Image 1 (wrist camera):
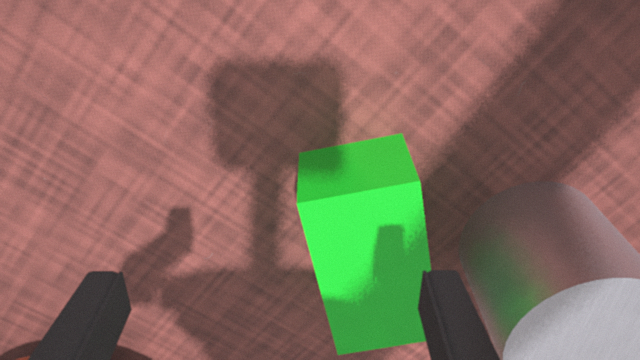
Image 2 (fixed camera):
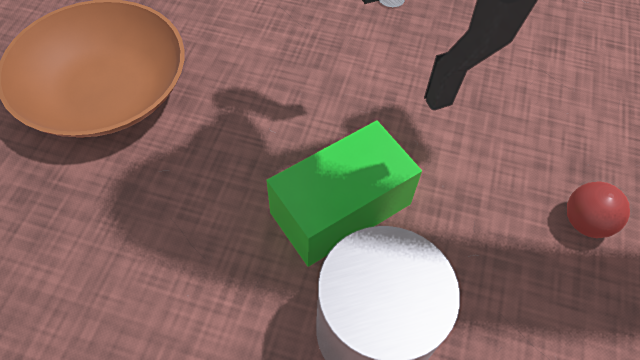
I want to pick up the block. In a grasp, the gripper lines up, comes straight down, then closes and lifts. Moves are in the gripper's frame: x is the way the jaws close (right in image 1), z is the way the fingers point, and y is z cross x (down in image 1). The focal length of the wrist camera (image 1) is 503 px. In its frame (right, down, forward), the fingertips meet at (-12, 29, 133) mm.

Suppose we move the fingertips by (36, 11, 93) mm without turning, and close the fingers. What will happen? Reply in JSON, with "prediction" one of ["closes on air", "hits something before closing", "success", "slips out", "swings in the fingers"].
{"prediction": "success"}
